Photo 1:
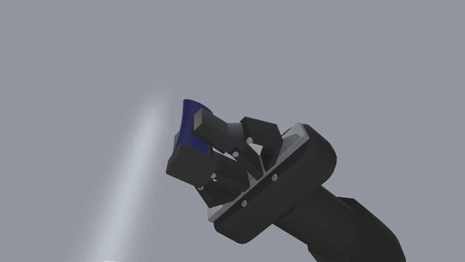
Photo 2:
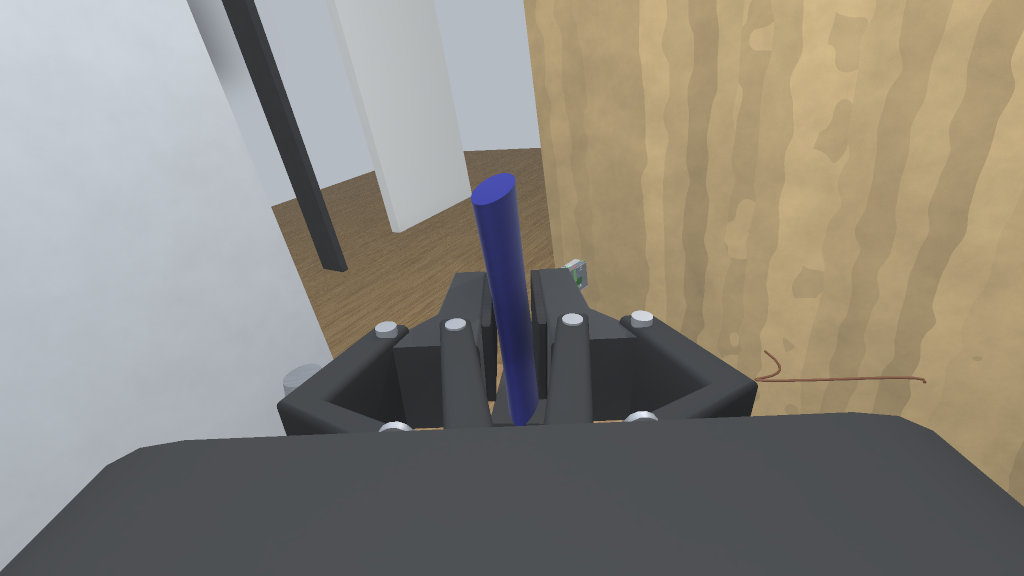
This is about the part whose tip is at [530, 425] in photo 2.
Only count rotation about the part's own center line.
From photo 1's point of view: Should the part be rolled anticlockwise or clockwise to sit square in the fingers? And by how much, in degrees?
9° clockwise
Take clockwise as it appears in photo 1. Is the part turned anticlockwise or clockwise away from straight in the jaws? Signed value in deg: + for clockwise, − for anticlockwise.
-9
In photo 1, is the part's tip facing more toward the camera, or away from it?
toward
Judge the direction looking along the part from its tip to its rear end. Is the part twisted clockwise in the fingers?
no
